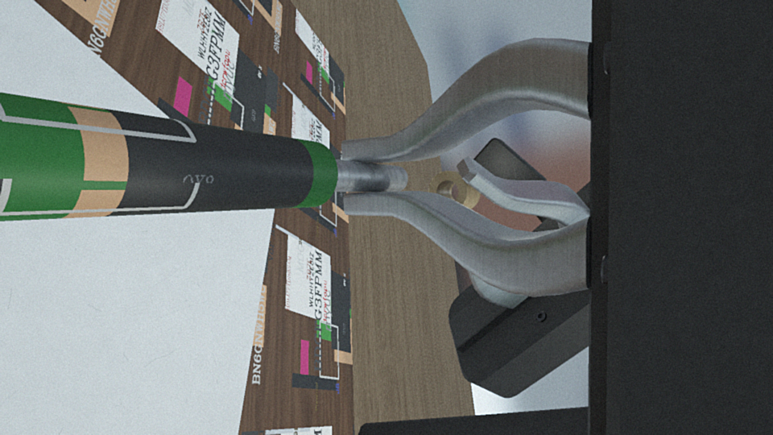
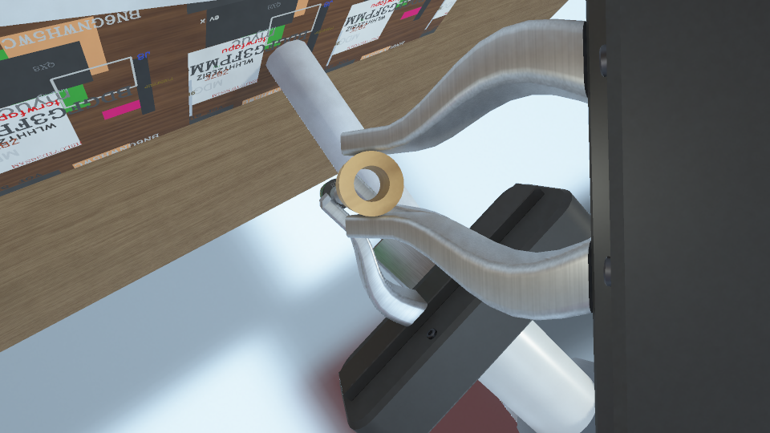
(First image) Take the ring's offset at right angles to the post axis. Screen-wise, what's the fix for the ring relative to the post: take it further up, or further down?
Take it further up on the screen.

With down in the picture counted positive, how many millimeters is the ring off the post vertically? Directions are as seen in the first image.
4.2 mm
